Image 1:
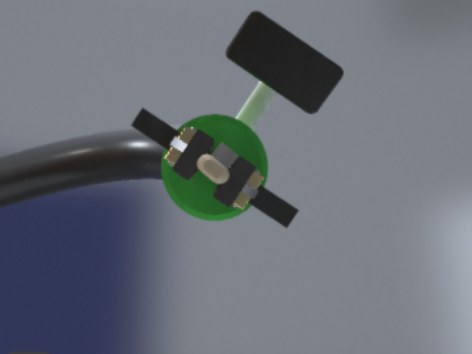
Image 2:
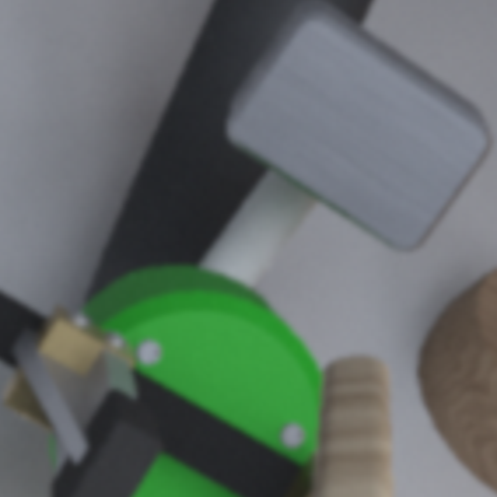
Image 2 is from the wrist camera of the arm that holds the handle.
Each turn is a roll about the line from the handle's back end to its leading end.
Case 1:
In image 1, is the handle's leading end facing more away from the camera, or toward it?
toward

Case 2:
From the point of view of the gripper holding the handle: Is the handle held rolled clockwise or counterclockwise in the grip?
counterclockwise

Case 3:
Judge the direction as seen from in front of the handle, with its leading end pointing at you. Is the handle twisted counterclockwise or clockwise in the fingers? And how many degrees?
clockwise, 6°

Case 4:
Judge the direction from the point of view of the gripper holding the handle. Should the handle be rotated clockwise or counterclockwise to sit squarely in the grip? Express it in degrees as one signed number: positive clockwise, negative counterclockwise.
+6
